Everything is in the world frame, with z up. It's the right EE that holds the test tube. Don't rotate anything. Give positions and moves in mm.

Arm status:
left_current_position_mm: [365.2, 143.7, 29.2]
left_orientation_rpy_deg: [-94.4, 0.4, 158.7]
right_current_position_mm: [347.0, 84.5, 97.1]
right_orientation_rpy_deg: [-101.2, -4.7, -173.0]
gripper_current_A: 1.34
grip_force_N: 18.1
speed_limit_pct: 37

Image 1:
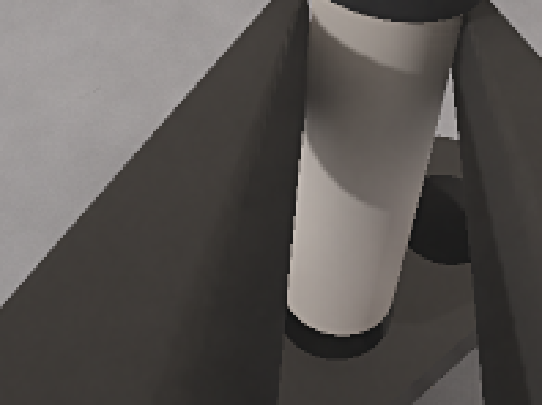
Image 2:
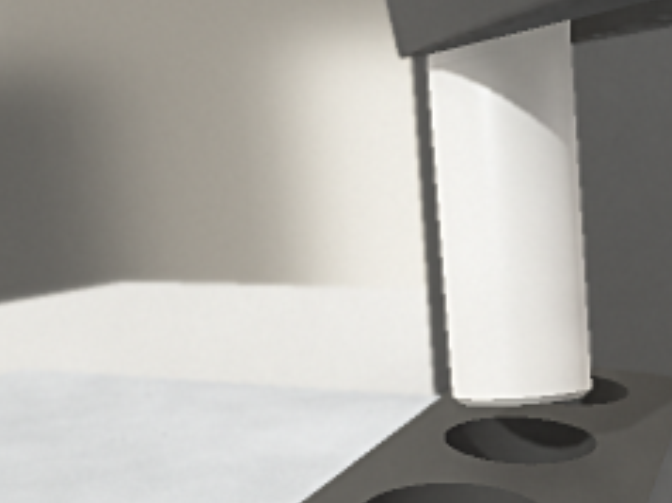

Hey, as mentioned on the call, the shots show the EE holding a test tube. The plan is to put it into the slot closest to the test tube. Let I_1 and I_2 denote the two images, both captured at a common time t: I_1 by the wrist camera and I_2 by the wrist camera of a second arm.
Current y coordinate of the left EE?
143.7 mm
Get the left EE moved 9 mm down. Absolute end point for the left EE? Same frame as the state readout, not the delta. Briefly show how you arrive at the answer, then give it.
Now at [365.2, 143.7, 29.2]
Move by [0.0, 0.0, -9.0]
x: 365.2 + 0.0 = 365.2
y: 143.7 + 0.0 = 143.7
z: 29.2 - 9.0 = 20.2
Answer: [365.2, 143.7, 20.2]
